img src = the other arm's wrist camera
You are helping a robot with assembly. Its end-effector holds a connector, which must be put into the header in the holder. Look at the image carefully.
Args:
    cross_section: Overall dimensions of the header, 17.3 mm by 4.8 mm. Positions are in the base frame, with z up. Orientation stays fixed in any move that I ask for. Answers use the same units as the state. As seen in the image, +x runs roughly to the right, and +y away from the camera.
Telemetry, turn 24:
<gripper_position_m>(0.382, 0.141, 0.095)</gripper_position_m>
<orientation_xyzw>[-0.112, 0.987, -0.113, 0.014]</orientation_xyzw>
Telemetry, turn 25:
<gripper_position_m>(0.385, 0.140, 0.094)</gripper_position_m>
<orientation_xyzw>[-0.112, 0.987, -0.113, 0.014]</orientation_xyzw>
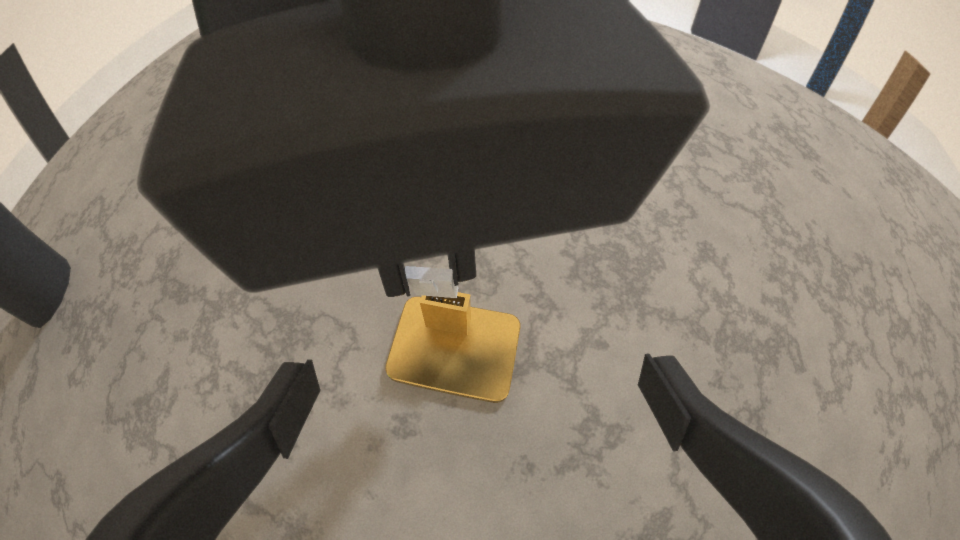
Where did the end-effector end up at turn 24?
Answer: (0.382, 0.141, 0.095)

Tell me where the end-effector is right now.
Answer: (0.385, 0.140, 0.094)

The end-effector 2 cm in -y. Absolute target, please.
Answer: (0.385, 0.120, 0.094)

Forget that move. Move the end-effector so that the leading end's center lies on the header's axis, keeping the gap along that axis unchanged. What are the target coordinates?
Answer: (0.387, 0.144, 0.094)
